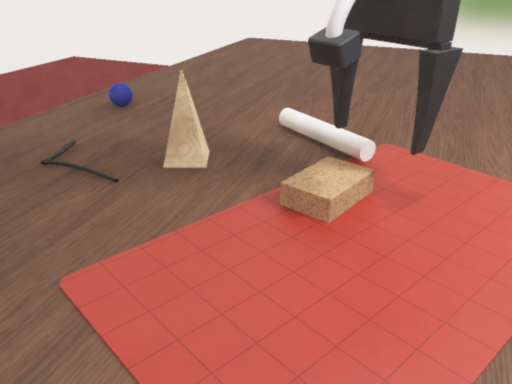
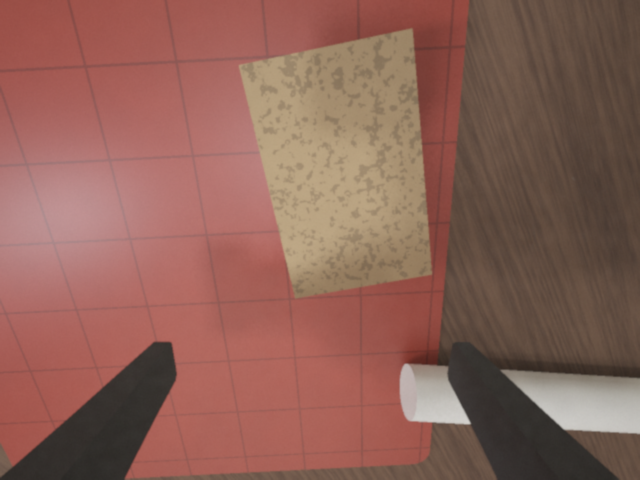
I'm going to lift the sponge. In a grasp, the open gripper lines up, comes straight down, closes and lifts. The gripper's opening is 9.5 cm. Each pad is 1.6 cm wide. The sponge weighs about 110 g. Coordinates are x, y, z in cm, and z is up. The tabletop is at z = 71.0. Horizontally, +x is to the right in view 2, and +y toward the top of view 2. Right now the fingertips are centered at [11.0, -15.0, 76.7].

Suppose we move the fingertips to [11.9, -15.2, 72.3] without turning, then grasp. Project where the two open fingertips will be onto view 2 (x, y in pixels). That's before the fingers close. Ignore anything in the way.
[232, 298] and [430, 299]

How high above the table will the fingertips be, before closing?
1.3 cm

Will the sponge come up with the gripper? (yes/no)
no
